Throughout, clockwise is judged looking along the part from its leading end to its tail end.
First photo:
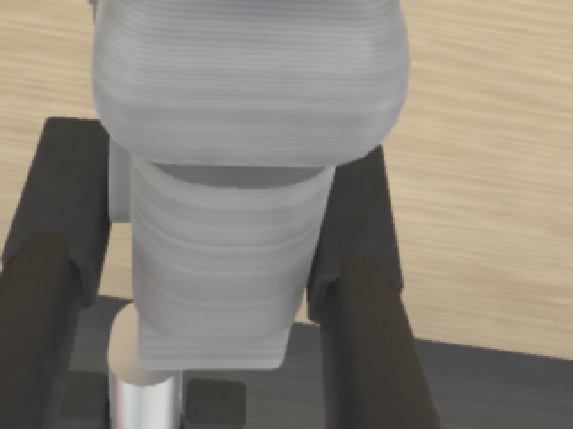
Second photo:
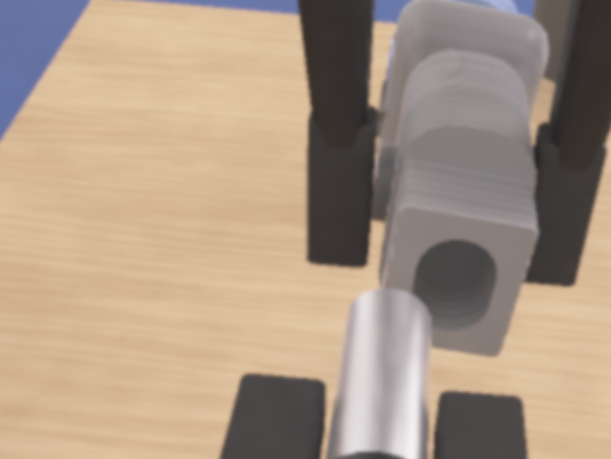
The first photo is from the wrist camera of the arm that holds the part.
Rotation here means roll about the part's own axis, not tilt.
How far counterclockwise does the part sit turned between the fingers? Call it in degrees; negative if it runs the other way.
-4.9
